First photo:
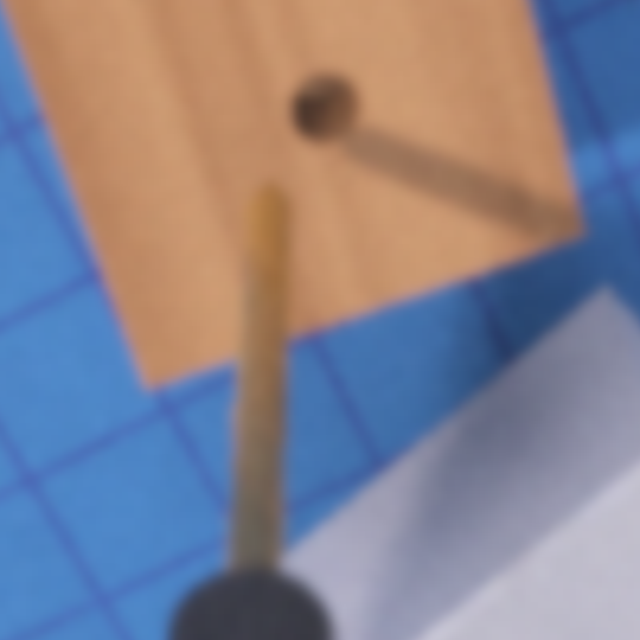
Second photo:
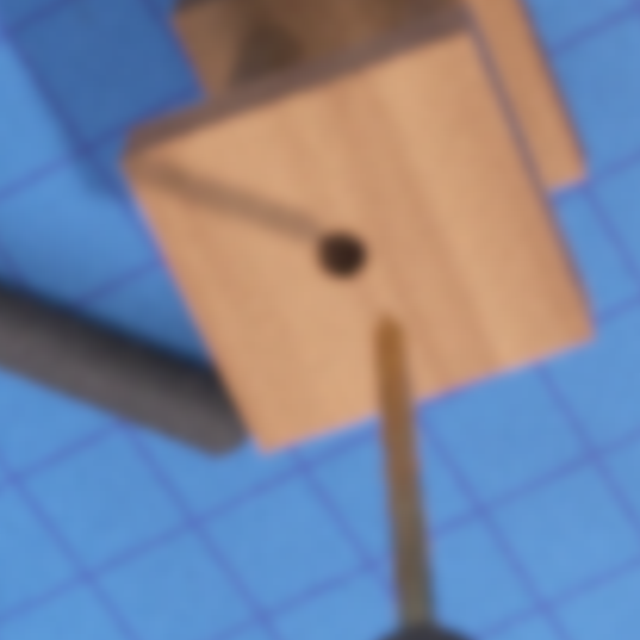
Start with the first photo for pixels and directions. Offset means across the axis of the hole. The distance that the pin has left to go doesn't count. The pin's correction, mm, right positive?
3.2 mm
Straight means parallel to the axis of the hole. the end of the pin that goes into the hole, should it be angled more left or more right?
left
